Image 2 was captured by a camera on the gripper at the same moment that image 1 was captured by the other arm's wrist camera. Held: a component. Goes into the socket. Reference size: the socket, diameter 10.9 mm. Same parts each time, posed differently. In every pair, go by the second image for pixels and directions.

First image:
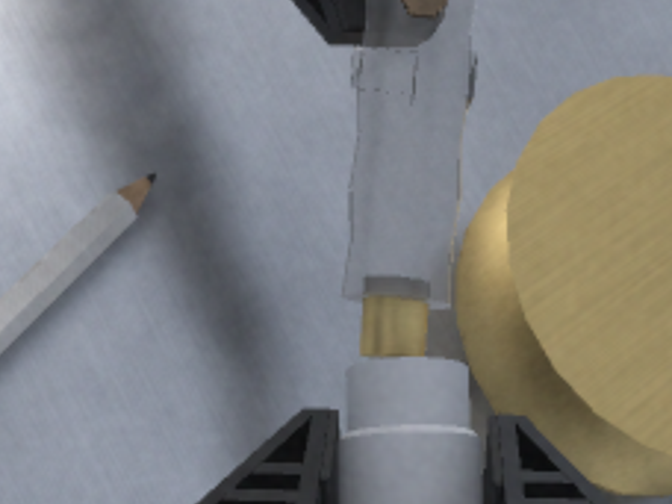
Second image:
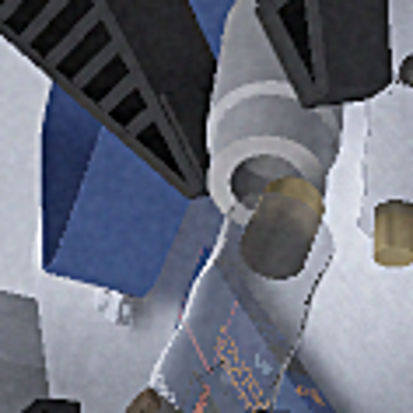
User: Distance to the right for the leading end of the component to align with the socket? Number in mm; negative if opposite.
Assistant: -4.2

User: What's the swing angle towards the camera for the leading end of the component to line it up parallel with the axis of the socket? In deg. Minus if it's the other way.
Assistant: 1

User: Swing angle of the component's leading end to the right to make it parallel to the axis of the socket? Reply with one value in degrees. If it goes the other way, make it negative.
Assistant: -11

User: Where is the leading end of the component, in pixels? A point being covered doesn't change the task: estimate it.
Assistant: (293, 202)

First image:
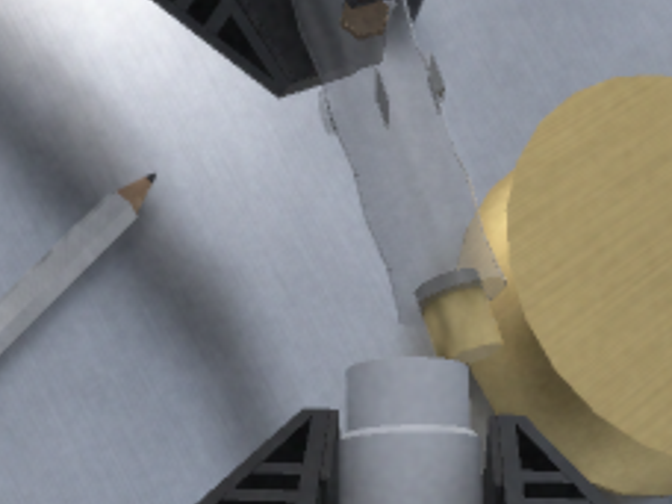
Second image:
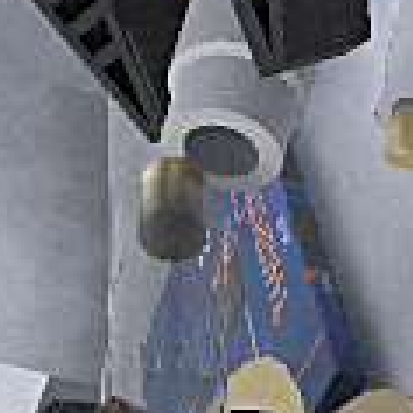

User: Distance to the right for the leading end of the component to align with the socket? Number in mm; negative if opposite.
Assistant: 5.2

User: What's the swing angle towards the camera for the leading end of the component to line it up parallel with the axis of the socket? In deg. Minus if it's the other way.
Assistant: 14

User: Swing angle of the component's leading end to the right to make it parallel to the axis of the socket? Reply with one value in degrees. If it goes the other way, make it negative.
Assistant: 9

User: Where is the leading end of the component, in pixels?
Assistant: (174, 182)

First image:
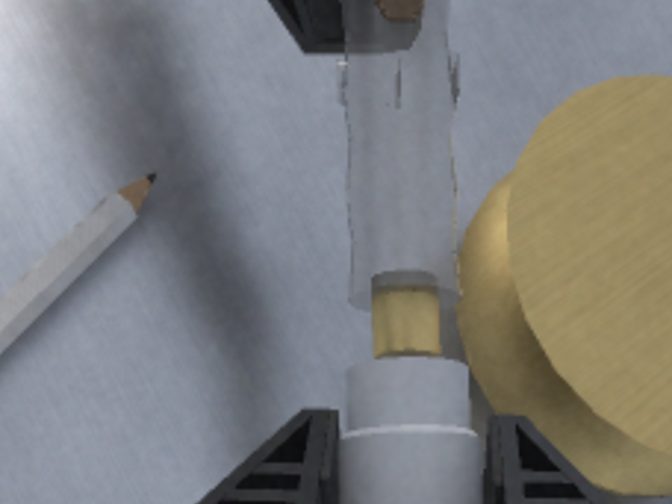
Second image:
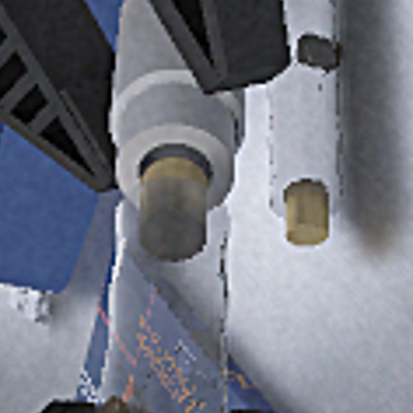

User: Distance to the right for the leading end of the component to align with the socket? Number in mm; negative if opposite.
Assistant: 0.0

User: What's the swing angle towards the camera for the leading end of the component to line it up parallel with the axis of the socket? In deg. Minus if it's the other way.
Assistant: 0

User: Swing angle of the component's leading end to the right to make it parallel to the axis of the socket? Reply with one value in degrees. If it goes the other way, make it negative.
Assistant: 0

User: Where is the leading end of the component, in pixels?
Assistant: (174, 182)

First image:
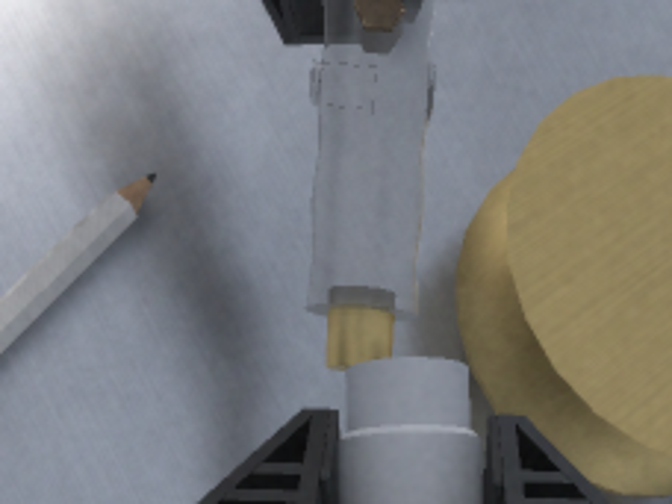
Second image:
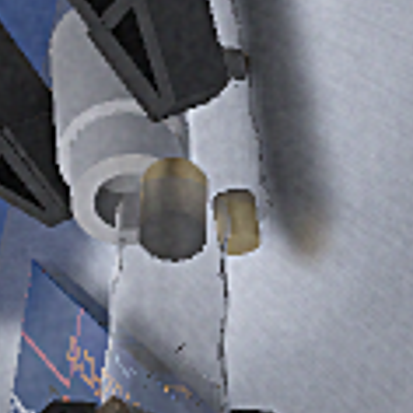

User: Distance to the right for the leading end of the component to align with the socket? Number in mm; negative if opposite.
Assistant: -6.8

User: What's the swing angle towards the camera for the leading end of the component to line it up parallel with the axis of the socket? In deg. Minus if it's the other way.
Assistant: 1

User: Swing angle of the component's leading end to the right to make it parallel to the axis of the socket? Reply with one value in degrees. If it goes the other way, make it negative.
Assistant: -8

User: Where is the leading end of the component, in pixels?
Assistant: (174, 182)

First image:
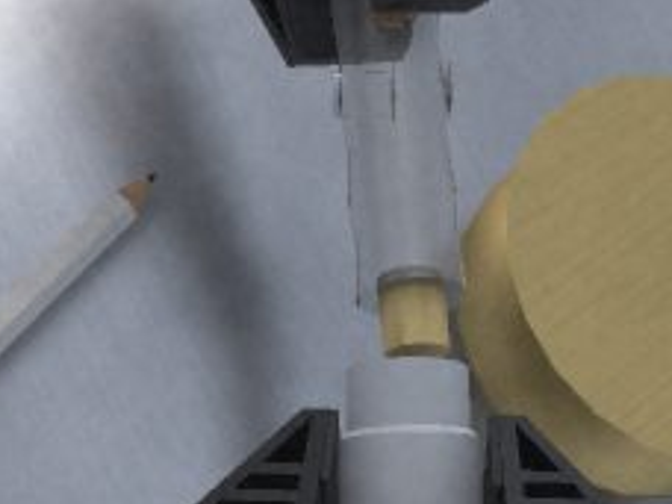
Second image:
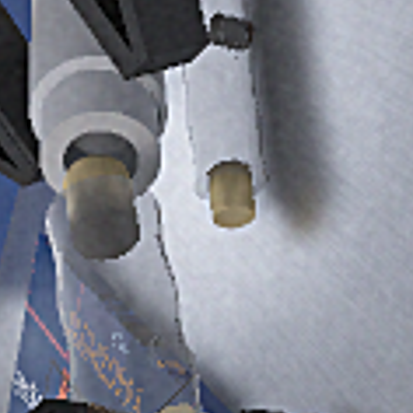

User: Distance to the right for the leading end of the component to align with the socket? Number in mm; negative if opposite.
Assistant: 0.8

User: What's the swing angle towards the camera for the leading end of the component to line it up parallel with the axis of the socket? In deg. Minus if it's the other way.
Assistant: 0

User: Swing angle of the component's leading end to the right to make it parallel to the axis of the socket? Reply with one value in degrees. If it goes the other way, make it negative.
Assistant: 6

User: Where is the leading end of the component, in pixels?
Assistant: (96, 180)

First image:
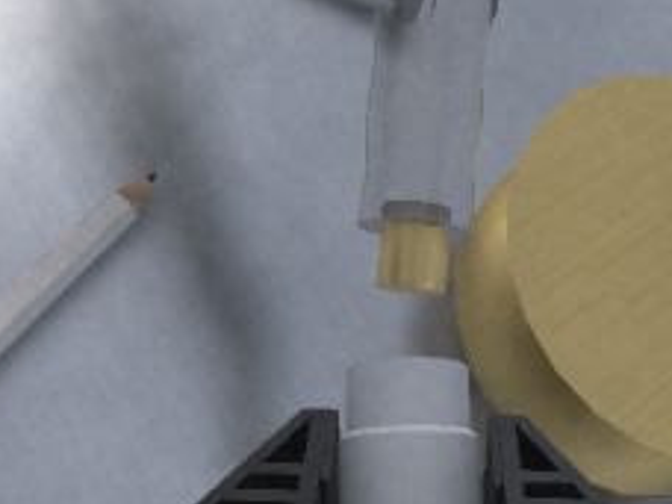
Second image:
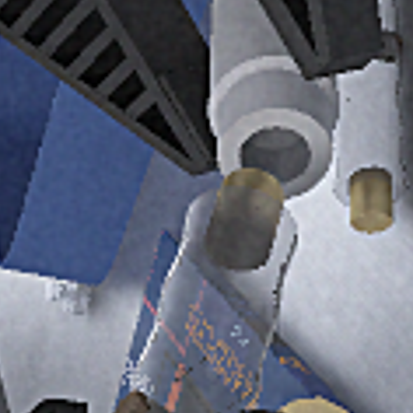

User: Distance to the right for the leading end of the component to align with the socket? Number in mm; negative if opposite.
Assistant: 3.4

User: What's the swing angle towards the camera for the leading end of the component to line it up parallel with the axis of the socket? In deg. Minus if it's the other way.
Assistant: 2

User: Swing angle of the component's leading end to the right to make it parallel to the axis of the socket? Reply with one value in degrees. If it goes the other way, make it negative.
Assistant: -11

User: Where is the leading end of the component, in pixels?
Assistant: (252, 193)
